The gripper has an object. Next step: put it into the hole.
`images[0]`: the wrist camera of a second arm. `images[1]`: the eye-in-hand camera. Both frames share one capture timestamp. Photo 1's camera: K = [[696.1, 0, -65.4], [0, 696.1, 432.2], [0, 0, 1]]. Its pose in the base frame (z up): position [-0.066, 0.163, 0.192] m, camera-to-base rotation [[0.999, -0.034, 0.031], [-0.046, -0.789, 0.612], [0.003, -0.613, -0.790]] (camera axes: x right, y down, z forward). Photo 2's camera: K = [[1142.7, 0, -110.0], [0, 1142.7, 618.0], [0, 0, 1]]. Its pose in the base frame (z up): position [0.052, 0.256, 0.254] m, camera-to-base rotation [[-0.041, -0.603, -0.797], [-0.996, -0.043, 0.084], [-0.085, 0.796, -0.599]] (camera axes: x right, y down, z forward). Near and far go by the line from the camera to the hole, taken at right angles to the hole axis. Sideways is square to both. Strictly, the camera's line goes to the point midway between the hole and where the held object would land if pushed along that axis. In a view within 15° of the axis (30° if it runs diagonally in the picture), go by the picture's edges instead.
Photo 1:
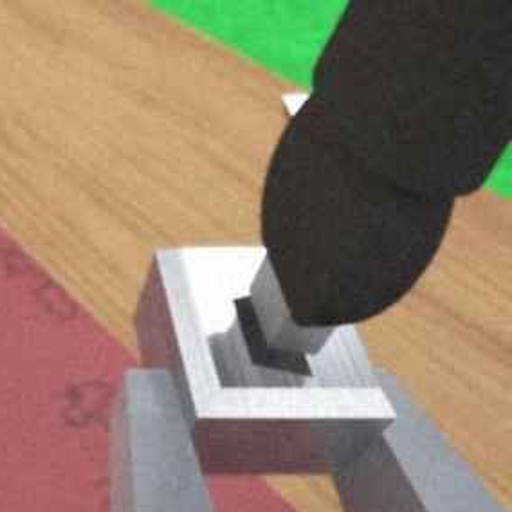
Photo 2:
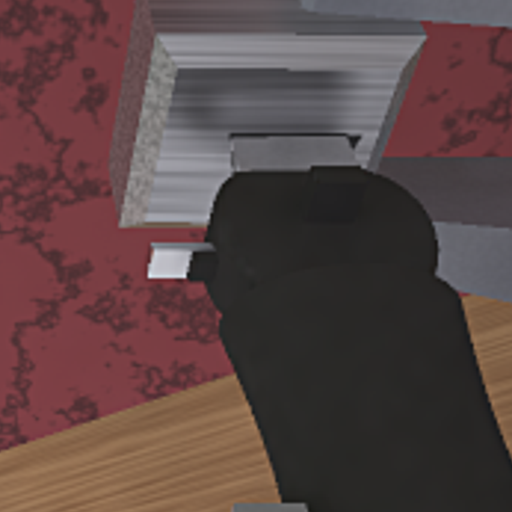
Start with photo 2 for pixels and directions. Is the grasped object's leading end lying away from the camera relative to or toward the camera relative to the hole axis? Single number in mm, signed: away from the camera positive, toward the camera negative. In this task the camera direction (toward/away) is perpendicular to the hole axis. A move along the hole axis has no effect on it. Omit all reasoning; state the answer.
-1.6

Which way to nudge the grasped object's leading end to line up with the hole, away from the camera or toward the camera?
Away

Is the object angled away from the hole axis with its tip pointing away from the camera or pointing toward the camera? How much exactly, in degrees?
2° toward

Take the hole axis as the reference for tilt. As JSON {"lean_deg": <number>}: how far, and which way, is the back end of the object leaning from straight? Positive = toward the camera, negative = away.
{"lean_deg": -2}
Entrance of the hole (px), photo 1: (268, 330)
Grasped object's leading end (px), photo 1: (278, 317)
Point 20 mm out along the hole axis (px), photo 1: (348, 195)
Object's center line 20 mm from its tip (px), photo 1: (356, 181)
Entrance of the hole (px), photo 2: (288, 161)
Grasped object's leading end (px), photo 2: (281, 157)
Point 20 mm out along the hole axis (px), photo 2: (326, 271)
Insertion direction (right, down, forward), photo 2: [0.01, -0.80, 0.60]
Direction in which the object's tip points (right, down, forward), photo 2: [-0.01, -0.82, 0.58]
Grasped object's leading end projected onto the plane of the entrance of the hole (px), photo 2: (279, 152)
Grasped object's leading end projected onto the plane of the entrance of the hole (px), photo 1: (275, 322)

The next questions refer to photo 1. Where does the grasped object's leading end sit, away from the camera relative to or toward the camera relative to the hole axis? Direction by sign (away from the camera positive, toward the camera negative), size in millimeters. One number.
1.7

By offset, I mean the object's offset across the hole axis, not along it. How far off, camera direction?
1.7 mm too far from the camera.
